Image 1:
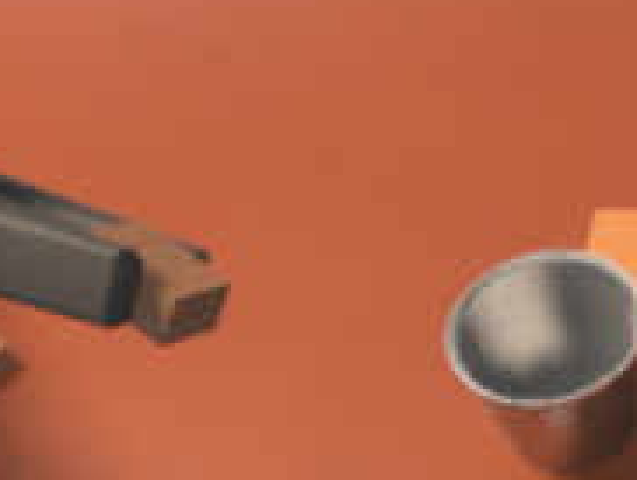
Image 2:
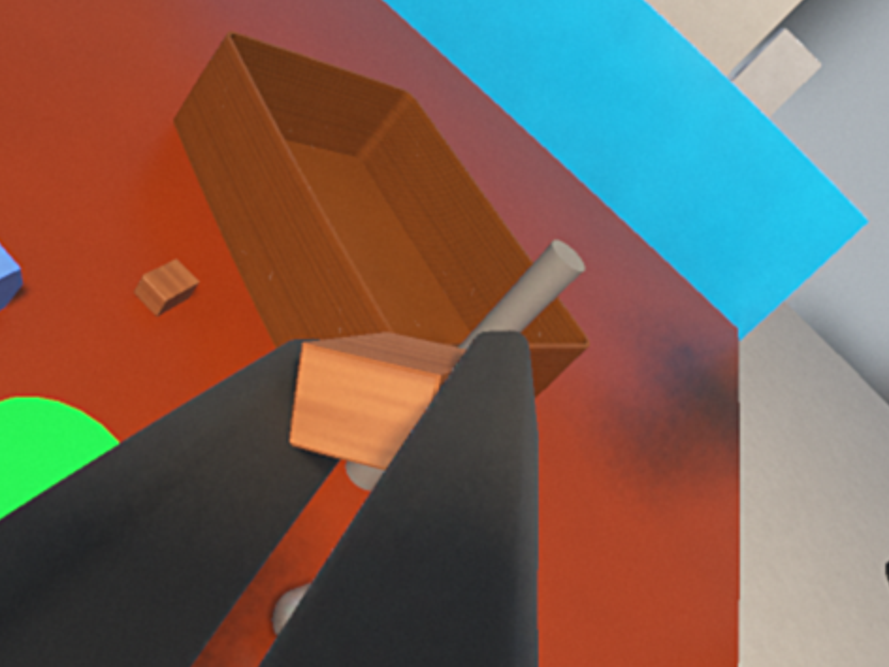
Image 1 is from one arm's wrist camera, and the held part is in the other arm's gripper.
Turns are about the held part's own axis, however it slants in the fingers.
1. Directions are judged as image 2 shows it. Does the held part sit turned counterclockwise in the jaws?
no

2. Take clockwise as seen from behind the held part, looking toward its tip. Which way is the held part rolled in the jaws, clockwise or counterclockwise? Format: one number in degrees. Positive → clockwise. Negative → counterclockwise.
14

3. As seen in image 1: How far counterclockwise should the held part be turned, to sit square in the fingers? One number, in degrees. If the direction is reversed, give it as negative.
-14

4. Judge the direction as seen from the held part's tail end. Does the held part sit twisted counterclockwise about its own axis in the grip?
no
